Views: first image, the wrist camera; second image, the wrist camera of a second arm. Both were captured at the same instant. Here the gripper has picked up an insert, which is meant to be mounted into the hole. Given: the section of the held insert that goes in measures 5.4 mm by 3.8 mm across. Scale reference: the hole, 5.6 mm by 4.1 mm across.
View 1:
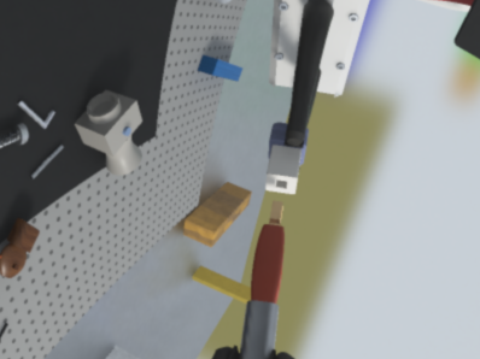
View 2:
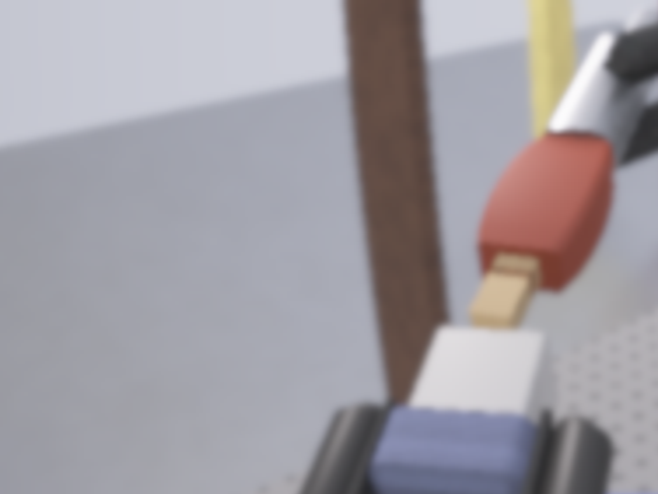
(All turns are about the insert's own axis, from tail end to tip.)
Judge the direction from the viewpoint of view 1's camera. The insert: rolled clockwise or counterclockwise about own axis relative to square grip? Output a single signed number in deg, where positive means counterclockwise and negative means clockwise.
-13
